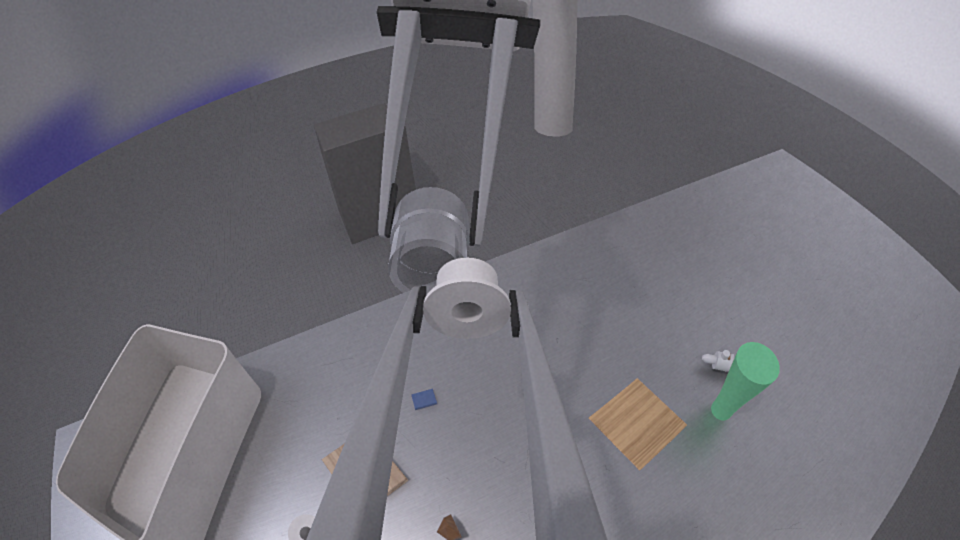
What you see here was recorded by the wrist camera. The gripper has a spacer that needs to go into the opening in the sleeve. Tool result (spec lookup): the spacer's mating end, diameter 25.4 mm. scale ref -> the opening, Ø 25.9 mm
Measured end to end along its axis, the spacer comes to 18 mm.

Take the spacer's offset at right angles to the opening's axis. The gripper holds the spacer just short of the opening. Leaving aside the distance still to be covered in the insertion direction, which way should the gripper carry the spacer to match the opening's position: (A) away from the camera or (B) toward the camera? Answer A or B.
B

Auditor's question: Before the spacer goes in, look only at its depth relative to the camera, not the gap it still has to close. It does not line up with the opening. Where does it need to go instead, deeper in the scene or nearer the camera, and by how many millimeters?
Nearer the camera, 4 mm

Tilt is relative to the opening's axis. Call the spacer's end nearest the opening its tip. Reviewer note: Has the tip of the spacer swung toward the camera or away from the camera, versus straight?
The tip has swung 4° toward the camera.

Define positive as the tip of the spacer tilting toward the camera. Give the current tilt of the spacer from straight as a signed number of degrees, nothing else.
4

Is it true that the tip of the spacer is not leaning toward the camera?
No

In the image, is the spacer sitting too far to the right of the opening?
Yes

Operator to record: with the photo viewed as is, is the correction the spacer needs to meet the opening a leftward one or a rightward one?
Leftward
